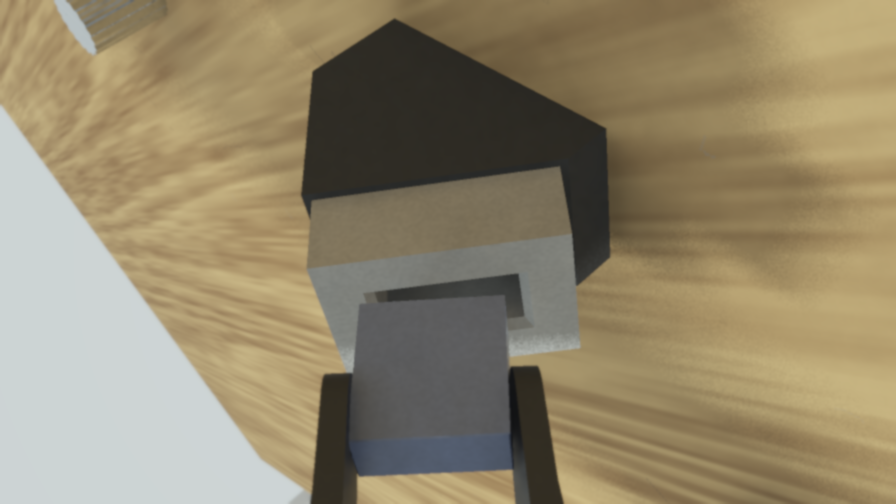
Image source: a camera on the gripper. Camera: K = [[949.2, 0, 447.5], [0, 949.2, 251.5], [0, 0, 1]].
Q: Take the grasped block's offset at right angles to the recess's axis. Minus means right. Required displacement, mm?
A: -2.4 mm

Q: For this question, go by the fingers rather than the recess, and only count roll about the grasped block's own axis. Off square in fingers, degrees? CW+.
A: -6°

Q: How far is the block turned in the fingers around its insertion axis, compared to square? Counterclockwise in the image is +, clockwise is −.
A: 6°

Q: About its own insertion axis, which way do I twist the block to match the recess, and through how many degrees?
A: Counterclockwise, through 2 degrees.

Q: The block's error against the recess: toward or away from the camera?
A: Toward

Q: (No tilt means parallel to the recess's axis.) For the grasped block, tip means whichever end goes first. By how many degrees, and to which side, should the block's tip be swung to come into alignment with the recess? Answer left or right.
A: 3 degrees, left

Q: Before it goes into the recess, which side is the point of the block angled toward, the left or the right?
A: It's angled toward the right.
